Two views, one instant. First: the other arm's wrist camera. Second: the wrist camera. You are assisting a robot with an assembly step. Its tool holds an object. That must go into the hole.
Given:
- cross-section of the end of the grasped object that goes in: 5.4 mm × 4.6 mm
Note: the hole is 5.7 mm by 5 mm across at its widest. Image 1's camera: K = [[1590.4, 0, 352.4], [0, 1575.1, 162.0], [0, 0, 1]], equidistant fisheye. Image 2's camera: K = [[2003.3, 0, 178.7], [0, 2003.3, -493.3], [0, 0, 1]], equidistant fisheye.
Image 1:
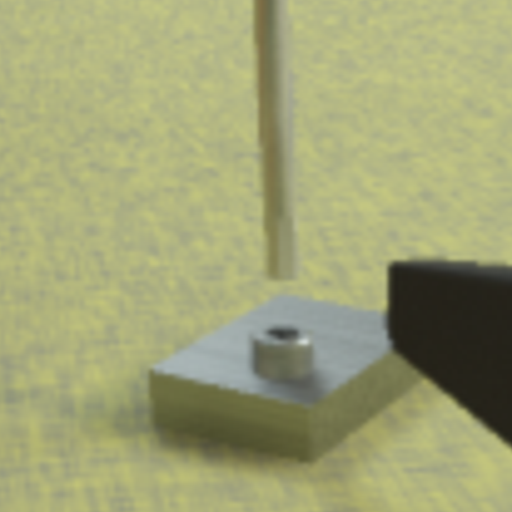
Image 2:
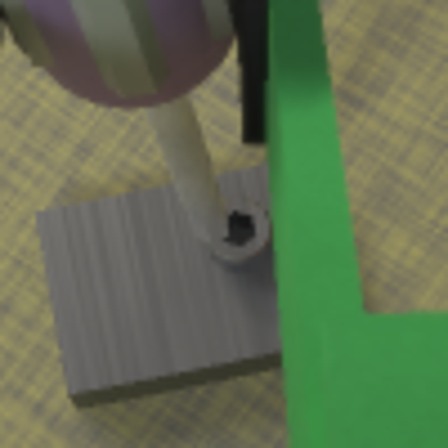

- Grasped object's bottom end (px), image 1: (283, 277)
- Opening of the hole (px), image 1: (282, 332)
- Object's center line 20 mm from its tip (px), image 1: (277, 150)
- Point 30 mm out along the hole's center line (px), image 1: (278, 143)
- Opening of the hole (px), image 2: (237, 228)
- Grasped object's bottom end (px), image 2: (212, 227)
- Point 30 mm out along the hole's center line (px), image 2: (224, 156)
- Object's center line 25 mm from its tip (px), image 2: (194, 177)
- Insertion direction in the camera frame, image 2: [0.08, 0.63, 0.77]
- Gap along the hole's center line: 7.7 mm
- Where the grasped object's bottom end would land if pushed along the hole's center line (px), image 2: (216, 244)
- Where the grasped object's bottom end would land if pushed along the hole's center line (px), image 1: (284, 323)
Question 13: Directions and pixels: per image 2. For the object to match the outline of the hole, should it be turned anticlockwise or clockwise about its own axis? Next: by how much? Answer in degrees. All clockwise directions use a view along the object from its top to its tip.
Can't tell exactly from this view: probably between 5 deg anticlockwise and 36 deg anticlockwise. A closer look or another angle would help.
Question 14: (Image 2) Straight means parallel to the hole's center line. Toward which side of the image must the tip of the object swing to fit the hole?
Left
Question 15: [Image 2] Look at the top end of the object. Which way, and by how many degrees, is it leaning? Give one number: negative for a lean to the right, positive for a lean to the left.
+2°
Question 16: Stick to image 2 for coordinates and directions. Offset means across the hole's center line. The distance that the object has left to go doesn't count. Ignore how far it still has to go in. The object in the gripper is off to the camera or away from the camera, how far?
To the camera, 1.7 mm.
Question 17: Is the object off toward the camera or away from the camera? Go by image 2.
toward the camera
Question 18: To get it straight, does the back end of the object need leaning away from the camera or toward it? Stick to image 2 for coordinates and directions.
Away from the camera
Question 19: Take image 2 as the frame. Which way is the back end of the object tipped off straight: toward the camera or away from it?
The back end is tipped toward the camera.
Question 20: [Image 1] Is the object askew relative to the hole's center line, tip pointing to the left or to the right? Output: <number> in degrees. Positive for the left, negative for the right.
-2
